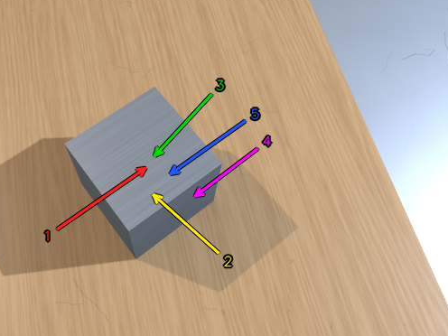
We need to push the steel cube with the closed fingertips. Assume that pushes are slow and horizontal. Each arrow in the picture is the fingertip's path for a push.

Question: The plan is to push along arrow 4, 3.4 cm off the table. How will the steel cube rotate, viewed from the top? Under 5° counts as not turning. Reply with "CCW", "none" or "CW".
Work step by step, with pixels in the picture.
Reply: The push goes from (257, 149) to (195, 195).
In the picture, it goes mostly left.
The center of mass is at (145, 174). Projected to the push's height, it's at (144, 169).
The push's line passes below the center of mass.
Pushing left, below the center of mass, turns it clockwise.
Answer: CW
